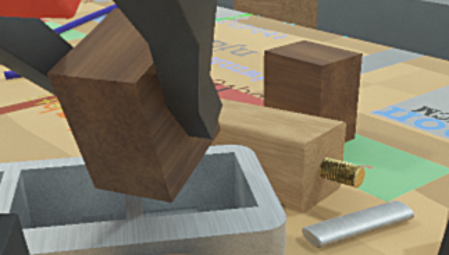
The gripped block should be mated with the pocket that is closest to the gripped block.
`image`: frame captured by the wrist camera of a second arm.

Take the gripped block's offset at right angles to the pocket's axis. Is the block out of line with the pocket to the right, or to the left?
left
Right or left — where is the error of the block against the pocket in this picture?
Left
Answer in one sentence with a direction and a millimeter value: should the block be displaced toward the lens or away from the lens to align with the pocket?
It should be displaced 6.1 mm toward the lens.
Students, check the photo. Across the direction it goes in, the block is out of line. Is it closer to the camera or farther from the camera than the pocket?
Farther
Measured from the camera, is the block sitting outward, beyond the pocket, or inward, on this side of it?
Outward
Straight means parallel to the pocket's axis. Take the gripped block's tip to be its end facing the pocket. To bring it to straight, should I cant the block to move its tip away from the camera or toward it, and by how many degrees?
Tip toward the camera, 14.2°
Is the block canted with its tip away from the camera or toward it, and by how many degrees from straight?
Tip away from the camera, 14.2°
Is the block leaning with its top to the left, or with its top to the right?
Top to the left
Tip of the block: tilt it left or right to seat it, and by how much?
Left by 9.7°
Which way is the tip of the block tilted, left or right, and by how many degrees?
Right, 9.7 degrees
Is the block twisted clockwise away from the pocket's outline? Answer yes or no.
Yes
